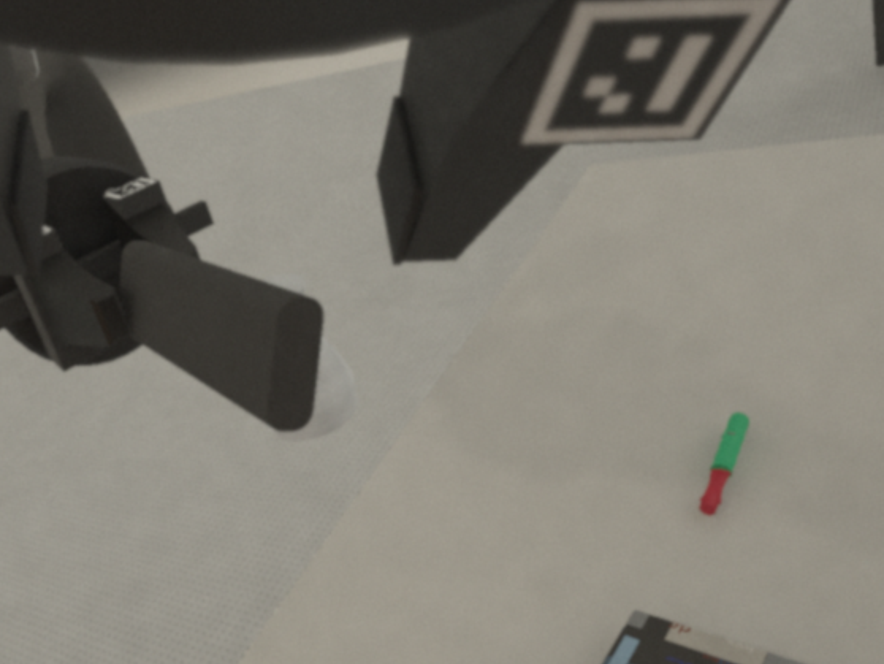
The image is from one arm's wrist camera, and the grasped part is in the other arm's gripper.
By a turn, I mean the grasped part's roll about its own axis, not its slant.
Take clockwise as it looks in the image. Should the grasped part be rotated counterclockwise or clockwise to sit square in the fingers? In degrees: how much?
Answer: 27 deg counterclockwise
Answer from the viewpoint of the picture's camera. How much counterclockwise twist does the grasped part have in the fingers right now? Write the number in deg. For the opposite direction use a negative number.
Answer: -27
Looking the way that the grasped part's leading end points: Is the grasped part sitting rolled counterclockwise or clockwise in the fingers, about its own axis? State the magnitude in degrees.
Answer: 27 deg counterclockwise
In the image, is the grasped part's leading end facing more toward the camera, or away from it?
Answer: Toward
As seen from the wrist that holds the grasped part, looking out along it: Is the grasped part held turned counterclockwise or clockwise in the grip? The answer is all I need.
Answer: Counterclockwise
